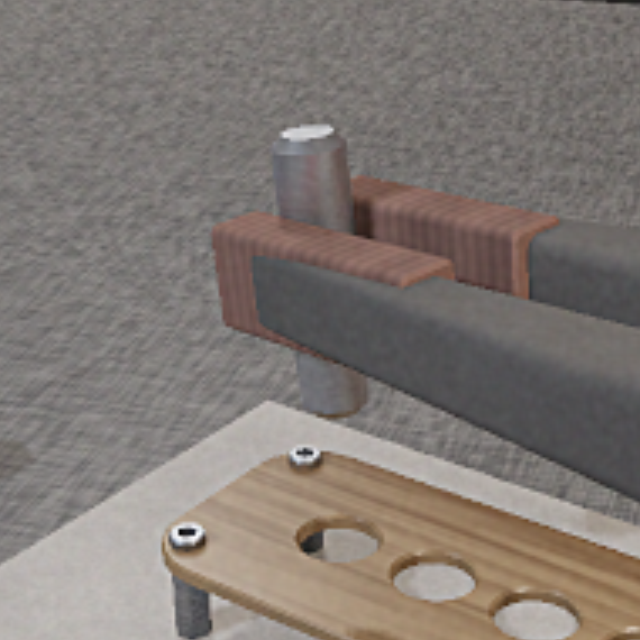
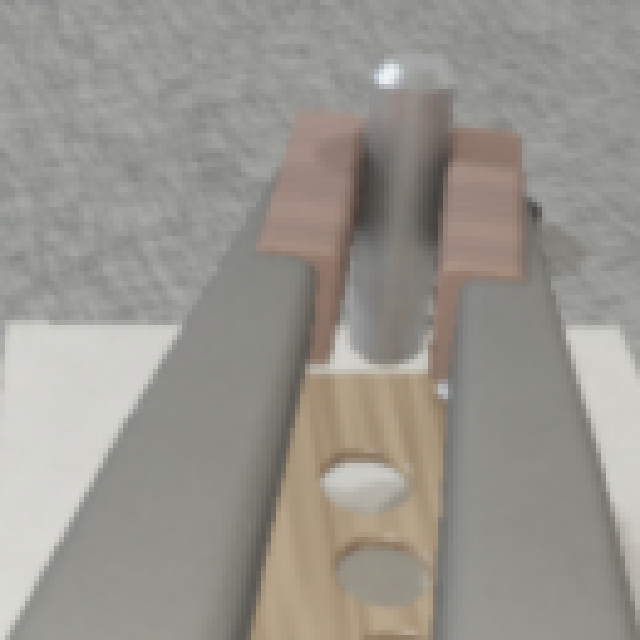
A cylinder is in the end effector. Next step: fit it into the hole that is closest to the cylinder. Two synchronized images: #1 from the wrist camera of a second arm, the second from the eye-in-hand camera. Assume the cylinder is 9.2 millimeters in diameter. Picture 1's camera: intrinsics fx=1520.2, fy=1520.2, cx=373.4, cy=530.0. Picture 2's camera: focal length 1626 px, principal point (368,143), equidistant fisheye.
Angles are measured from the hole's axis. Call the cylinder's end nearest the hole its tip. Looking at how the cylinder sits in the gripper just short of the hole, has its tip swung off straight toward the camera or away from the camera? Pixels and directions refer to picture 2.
Its tip has swung 6.5° toward the camera.

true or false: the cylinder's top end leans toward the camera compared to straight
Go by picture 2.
false

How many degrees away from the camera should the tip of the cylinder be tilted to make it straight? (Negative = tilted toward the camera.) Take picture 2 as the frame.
6.5°
